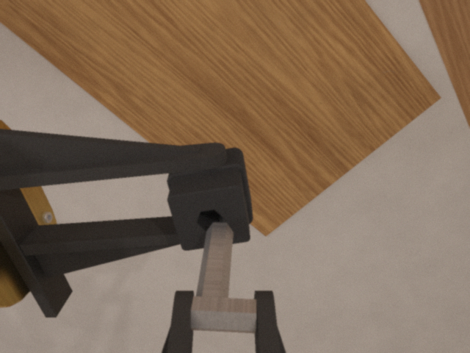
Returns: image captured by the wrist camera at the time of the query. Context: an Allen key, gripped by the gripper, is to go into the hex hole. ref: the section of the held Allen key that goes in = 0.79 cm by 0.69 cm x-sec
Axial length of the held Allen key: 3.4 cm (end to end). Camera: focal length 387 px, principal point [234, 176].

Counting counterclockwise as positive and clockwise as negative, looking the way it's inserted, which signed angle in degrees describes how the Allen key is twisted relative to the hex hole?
-11°
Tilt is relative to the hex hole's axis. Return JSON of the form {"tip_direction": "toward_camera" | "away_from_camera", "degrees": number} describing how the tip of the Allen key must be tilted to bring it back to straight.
{"tip_direction": "away_from_camera", "degrees": 2}
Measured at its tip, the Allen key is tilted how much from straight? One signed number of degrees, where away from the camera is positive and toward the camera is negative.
-2°
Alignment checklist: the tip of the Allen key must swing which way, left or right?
left
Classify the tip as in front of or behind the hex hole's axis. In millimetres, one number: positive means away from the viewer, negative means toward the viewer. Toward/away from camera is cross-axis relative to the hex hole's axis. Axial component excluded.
1
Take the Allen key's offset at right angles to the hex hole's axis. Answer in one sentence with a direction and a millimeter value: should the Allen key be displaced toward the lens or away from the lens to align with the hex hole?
It should be displaced 1 mm toward the lens.
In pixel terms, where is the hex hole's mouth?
[210, 220]
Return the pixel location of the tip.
[220, 230]
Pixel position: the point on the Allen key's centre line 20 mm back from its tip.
[213, 281]
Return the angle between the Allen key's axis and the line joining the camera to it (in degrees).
39
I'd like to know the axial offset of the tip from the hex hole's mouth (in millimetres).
3
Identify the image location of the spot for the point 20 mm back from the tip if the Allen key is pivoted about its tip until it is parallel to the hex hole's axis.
[219, 278]
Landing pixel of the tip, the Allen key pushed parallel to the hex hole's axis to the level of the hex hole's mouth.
[220, 224]
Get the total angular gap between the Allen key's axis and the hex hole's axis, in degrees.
4
